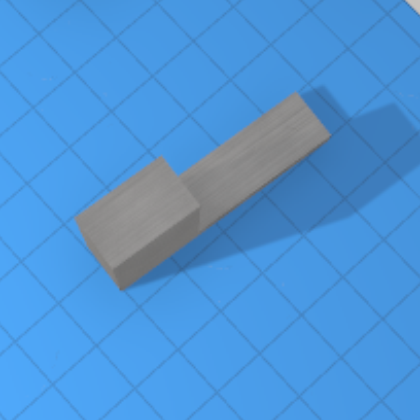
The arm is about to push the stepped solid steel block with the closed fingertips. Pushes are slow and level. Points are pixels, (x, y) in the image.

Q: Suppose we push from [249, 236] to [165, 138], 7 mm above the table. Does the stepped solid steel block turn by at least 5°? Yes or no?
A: Yes
